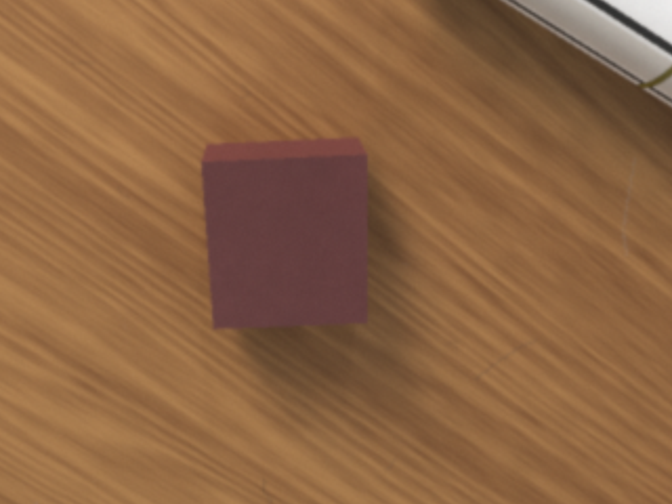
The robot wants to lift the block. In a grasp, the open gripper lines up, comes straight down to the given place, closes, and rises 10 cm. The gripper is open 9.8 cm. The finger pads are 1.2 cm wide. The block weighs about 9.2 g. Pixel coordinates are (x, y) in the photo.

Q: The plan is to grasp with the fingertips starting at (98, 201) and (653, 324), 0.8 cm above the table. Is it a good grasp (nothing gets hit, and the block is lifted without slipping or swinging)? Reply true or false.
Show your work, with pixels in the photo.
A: Way in: clear.
The fingers overlap it by 0.5 cm from their tips.
Width at the pads: 2.5 cm
Once gripped, the pads press on it head-on.
Weight: about 9.2 g
Center of mass: (286, 232), 0.1 cm horizontally from the middle of where it's gripped
The pads can hold that.
Answer: true
